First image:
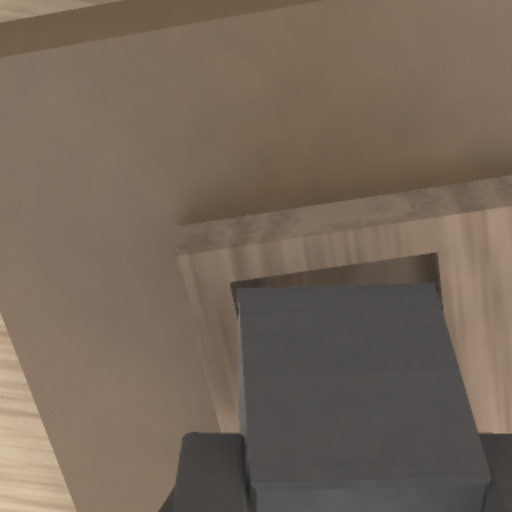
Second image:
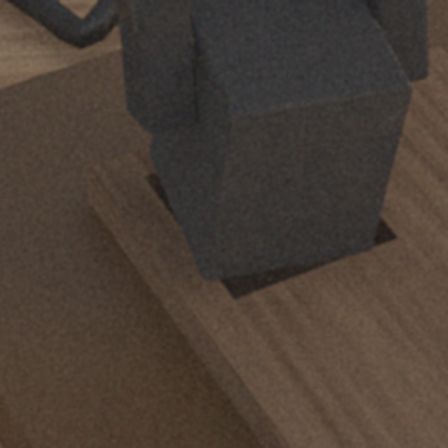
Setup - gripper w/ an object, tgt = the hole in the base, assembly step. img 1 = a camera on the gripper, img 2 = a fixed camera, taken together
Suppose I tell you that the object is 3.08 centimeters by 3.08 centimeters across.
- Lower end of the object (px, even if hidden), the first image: (331, 354)
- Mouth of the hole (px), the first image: (345, 347)
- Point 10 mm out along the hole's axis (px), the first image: (350, 387)
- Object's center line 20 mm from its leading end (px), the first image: (345, 445)
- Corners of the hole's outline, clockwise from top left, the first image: (229, 282), (437, 252), (453, 407), (263, 430)
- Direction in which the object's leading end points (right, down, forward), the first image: [-0.02, -0.60, 0.80]
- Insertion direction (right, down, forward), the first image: [0.03, -0.56, 0.83]
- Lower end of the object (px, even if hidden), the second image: (257, 204)
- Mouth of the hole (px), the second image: (269, 207)
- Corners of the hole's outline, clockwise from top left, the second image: (143, 176), (303, 121), (398, 238), (233, 299)
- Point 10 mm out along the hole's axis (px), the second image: (274, 166)
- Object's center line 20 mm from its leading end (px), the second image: (273, 124)
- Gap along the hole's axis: 1.5 mm
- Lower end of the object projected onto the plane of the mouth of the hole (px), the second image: (257, 211)
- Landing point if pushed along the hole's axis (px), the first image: (330, 348)
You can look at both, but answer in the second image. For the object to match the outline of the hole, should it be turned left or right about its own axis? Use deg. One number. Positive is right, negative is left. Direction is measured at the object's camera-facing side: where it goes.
10
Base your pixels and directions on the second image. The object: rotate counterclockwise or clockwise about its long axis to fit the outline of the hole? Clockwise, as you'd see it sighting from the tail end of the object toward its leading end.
Counterclockwise
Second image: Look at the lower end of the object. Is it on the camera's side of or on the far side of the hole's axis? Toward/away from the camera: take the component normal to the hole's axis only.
Camera's side
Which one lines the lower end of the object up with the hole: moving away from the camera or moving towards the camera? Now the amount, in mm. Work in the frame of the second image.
1.3 mm away
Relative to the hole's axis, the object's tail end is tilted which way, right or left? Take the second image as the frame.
Right
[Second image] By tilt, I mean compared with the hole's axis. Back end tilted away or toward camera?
toward
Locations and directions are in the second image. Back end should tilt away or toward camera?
away
